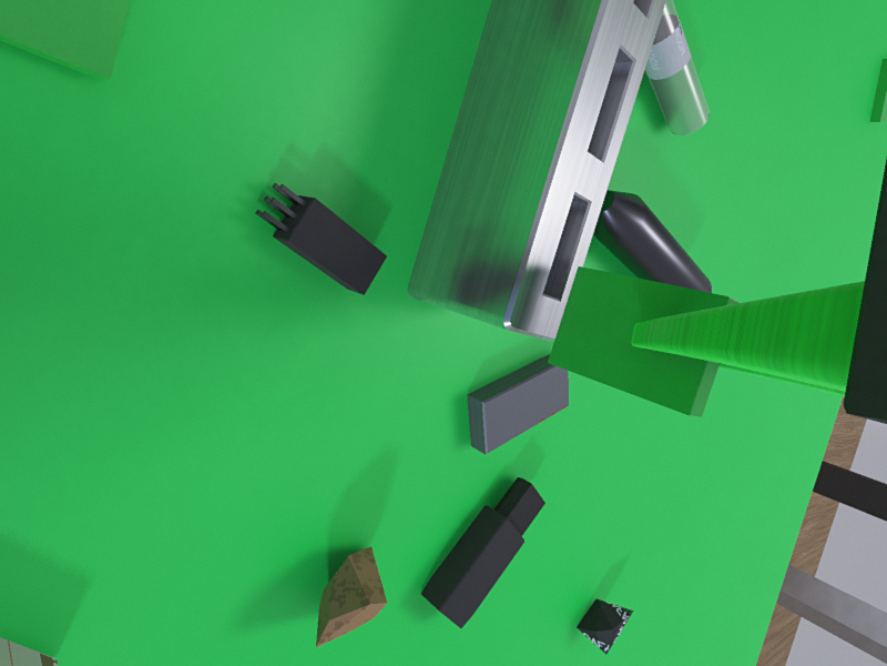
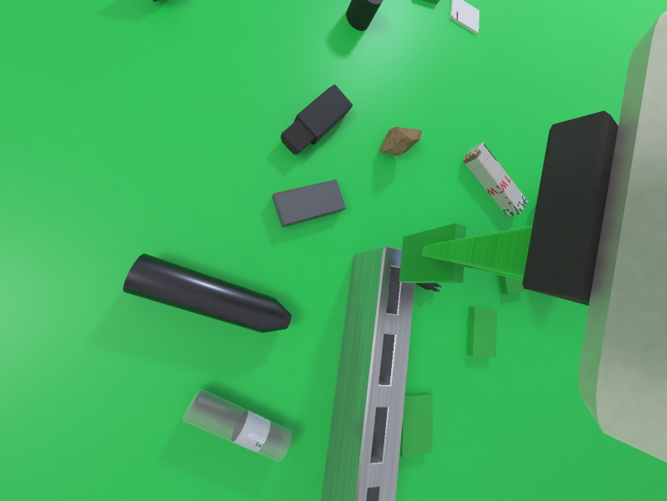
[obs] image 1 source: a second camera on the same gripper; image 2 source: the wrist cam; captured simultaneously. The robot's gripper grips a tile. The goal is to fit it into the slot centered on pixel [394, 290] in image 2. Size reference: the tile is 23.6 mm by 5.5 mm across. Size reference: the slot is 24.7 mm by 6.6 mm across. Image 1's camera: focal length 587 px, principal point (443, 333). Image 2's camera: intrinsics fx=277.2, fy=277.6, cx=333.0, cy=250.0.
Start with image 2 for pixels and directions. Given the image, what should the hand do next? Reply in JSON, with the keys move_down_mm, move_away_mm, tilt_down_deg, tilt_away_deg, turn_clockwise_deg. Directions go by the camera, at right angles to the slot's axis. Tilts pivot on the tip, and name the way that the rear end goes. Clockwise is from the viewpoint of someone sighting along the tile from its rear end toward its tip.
{"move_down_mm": 15.6, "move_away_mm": -3.4, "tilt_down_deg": 0, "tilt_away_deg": -1, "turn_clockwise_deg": 0}
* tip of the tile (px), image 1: (569, 316)
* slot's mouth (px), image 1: (567, 247)
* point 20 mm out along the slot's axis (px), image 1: (640, 260)
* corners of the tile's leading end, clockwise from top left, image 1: (577, 265), (590, 271), (560, 365), (546, 362)
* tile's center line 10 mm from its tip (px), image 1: (604, 326)
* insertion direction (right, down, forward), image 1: [-0.64, -0.24, 0.73]
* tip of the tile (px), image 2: (405, 259)
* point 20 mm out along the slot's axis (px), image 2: (419, 291)
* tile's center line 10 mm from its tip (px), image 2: (417, 258)
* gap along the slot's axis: 6.6 mm
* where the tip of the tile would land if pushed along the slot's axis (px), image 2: (397, 260)
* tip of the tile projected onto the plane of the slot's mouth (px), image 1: (547, 310)
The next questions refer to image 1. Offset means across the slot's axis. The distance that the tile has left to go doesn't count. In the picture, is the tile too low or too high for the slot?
It's too low in the picture.
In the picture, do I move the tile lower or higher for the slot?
Move it higher in the picture.
